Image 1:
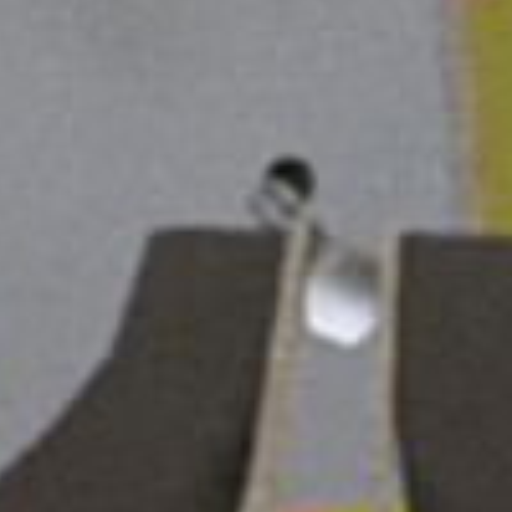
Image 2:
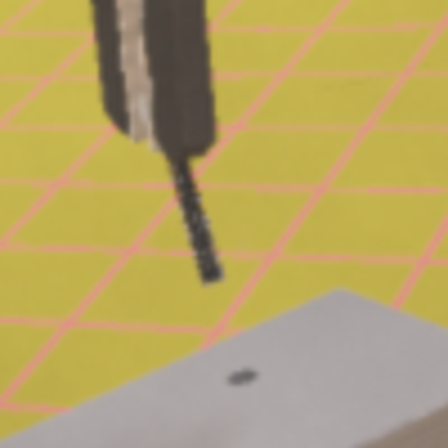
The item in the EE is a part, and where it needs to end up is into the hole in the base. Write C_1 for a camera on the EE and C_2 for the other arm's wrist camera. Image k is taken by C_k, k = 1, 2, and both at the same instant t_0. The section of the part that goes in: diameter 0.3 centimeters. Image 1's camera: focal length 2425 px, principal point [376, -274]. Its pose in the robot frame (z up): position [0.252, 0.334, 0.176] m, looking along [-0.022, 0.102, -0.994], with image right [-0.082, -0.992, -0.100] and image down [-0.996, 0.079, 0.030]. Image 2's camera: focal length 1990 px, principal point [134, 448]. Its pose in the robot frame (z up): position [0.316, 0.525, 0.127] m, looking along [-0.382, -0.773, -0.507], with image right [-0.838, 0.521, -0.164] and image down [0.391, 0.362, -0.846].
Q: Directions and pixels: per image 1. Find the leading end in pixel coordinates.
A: [270, 204]
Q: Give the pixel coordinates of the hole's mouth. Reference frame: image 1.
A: [289, 181]
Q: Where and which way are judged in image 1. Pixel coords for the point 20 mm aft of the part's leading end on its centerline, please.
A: [341, 293]
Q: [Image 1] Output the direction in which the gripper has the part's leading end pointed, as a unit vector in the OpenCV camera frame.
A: [-0.23, -0.04, 0.97]
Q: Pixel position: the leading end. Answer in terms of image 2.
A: [213, 282]
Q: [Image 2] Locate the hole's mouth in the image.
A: [242, 377]
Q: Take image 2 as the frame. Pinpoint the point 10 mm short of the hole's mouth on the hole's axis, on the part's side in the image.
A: [225, 295]
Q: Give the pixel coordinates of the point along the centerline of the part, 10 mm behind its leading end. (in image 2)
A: [187, 193]
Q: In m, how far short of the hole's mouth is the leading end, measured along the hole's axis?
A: 0.0122 m
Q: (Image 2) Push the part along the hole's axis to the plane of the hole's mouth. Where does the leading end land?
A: [234, 382]
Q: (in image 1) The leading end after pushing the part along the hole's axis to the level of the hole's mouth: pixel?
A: [281, 162]
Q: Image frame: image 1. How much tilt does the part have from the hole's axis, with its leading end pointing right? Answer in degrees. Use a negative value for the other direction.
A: -14
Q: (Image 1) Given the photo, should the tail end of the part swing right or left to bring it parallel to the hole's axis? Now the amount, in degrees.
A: Left, 14°
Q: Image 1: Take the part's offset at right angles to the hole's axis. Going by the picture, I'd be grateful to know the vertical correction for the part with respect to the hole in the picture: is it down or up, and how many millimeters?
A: Down, 1.3 mm
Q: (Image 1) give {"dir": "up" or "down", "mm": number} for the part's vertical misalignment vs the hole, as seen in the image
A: {"dir": "up", "mm": 1.3}
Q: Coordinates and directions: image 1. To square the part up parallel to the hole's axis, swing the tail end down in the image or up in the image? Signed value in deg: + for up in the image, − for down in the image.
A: 1
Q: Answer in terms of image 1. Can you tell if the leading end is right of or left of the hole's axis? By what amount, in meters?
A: Left, 0.0005 m
